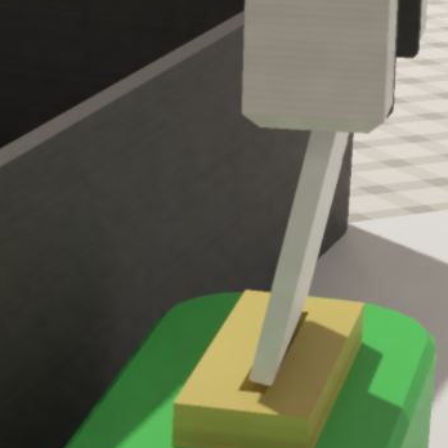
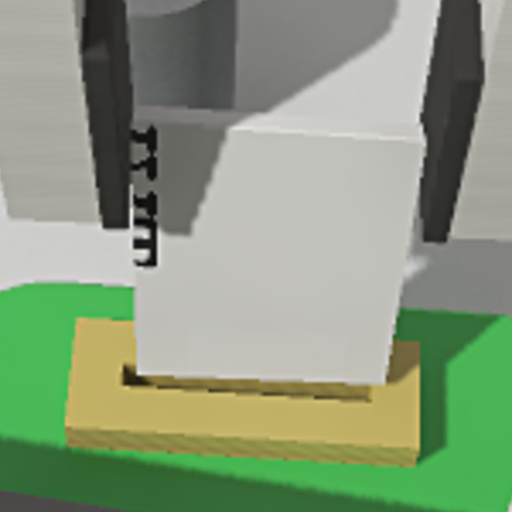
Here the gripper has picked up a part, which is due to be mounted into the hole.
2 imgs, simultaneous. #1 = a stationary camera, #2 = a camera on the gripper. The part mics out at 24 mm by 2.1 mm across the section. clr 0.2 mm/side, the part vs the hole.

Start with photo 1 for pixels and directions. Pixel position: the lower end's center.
(278, 340)
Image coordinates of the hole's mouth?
(275, 349)
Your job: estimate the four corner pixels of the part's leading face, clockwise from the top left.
(285, 297), (305, 303), (271, 387), (248, 380)
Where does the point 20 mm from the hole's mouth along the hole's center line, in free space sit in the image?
(286, 144)
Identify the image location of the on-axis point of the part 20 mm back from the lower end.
(329, 140)
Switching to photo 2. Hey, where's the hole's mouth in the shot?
(248, 383)
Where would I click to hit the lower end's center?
(262, 372)
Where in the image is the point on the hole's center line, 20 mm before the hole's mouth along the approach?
(254, 271)
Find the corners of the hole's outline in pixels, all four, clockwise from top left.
(122, 363), (371, 380), (371, 402), (120, 385)
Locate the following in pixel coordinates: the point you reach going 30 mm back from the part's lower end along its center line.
(279, 140)
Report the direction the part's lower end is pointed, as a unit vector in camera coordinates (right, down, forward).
[-0.16, 0.59, 0.79]
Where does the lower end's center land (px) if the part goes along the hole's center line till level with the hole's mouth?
(261, 379)
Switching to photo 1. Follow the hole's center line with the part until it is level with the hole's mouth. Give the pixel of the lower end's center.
(277, 354)
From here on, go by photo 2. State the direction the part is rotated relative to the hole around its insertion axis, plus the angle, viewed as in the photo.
counterclockwise, 2°
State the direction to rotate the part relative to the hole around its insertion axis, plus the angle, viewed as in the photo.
clockwise, 2°
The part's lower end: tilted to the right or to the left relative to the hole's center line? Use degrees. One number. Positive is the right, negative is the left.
0
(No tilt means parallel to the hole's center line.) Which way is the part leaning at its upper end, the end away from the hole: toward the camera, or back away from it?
Back away from it
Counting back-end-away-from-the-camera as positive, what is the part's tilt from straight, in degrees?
11 degrees
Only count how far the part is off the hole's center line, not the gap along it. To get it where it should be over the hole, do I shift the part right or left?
left
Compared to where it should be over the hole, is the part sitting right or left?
right
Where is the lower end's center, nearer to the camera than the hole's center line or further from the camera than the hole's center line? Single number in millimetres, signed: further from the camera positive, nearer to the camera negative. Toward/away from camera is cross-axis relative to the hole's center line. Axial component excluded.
+0.5
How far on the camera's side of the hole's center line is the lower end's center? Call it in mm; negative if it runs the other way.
-0.5
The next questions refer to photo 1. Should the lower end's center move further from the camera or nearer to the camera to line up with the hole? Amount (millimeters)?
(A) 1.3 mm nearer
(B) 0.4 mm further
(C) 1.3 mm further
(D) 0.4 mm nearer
C
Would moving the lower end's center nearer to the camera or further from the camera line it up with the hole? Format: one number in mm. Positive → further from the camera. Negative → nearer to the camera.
+1.3
